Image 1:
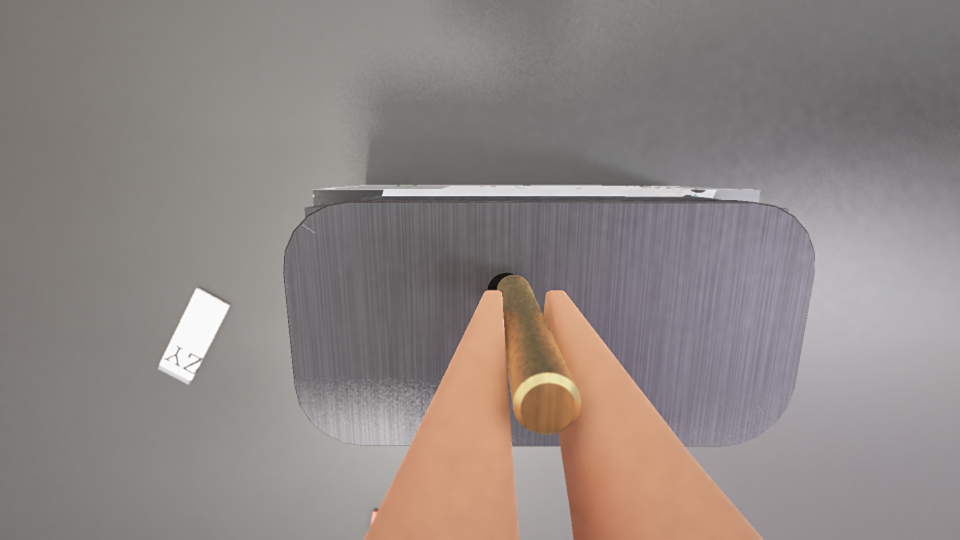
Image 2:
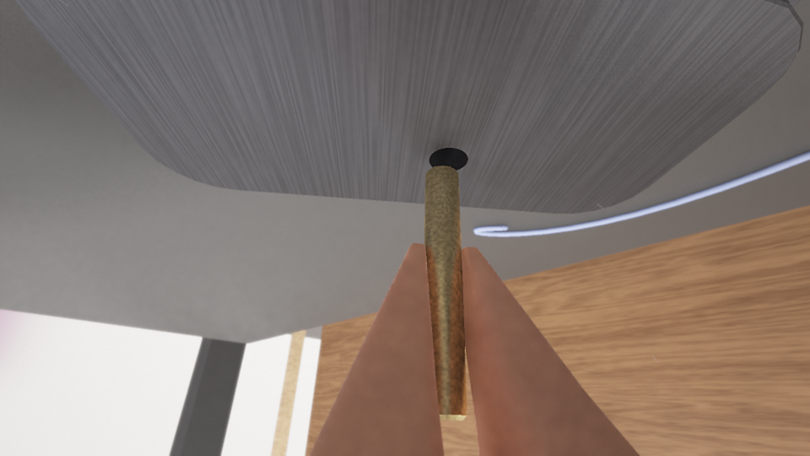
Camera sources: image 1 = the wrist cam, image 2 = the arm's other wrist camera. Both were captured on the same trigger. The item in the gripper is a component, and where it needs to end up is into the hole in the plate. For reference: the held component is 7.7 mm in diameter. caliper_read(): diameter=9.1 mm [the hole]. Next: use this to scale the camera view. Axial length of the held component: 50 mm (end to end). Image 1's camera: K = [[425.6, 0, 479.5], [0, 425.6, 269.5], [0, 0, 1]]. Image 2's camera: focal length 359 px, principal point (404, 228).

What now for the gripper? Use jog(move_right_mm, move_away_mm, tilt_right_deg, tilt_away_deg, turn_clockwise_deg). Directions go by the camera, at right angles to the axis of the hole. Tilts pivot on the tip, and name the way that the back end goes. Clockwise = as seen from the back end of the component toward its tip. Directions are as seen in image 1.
jog(-1.6, 0.7, 0, 0, 0)
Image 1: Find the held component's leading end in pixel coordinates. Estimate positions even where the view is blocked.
(513, 290)
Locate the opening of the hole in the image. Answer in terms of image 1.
(506, 291)
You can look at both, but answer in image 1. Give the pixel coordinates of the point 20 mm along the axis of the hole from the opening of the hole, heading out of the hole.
(512, 319)
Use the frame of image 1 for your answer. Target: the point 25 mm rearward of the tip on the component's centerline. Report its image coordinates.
(524, 328)
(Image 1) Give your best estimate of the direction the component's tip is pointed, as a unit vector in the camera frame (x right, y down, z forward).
[0.00, -0.21, 0.98]
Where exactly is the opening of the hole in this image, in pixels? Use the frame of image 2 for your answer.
(448, 160)
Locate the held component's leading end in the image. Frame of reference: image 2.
(441, 173)
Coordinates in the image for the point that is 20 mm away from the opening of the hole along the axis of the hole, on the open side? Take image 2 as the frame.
(450, 238)
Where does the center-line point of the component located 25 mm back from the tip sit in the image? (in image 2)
(442, 276)
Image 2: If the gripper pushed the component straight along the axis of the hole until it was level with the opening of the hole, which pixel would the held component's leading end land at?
(441, 162)
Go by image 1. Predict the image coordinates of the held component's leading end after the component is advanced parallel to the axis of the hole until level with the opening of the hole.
(512, 287)
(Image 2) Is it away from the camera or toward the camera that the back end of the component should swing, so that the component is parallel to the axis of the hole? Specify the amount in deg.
0°
